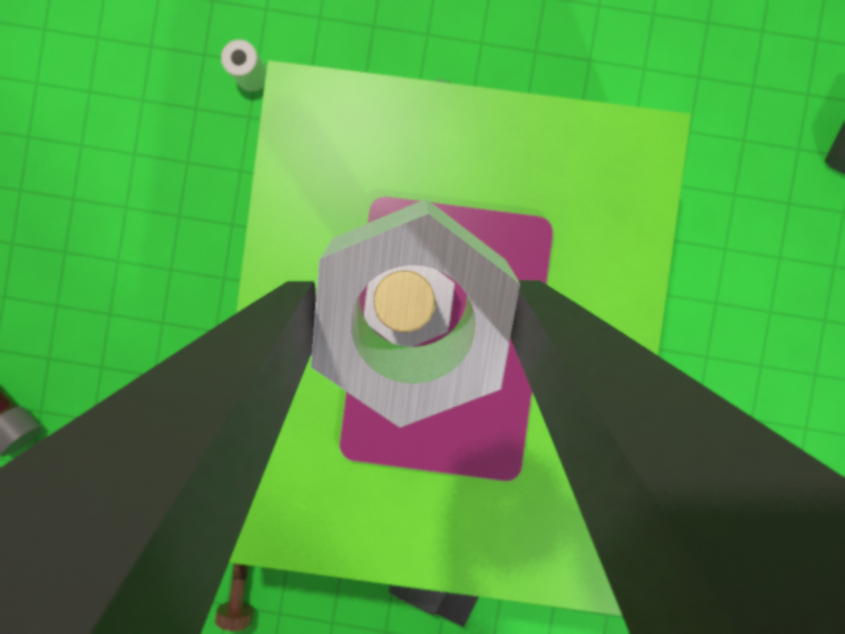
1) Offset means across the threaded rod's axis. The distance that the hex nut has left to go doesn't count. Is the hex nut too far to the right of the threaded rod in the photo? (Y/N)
Y
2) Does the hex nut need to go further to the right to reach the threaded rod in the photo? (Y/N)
N
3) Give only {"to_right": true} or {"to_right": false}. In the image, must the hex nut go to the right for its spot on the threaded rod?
{"to_right": false}
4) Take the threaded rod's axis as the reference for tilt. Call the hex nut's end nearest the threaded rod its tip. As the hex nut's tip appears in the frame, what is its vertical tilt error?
Tip tilted up
